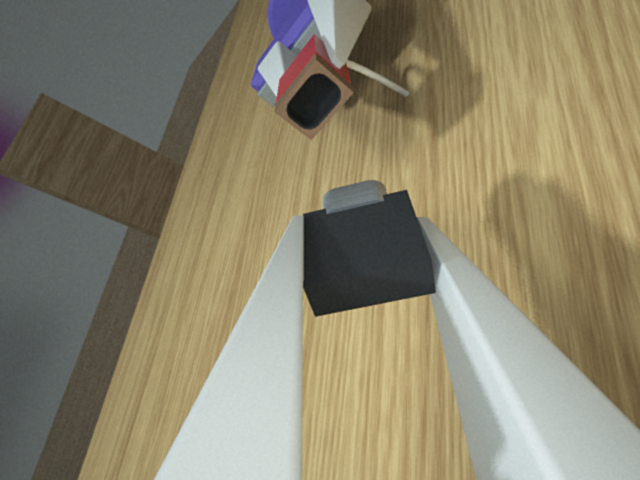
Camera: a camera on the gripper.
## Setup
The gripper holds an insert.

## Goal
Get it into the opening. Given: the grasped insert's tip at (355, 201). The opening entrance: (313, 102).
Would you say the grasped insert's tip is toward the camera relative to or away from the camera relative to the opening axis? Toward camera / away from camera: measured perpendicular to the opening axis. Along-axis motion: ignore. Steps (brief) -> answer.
Tip at (355, 201), opening at (313, 102)
Gap along the axis ≈ 50.4 mm
Pushed straight in, it lands at (343, 133)
Its miss has a component of 34.0 px away from the camera
Scale that way ≈ 2.42 px/mm
Offset = 34.0 / 2.42 = 14.0 mm
Final answer: away
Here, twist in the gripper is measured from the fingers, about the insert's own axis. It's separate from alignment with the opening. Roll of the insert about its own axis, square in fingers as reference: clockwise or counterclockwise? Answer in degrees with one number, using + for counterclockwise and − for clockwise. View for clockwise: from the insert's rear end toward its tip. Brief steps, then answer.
Across its tip, its midline runs from (325, 207) to (385, 194)
Square in the fingers, that would run from (324, 200) to (385, 201)
So it's rolled about 17° counterclockwise
Final answer: +17
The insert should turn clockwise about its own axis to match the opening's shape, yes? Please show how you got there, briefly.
Across its tip, its midline runs from (325, 207) to (385, 194)
Matched to the opening, that would run from (335, 220) to (376, 180)
So it's rolled about 35° clockwise
Final answer: no
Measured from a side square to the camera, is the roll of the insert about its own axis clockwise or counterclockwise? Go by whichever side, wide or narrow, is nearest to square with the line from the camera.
counterclockwise
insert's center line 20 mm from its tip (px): (362, 240)
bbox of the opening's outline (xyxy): [288, 75, 339, 127]
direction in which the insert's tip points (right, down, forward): [-0.03, -0.62, 0.78]
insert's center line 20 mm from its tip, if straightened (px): (361, 240)
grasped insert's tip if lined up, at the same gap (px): (316, 165)
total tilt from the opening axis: 0°
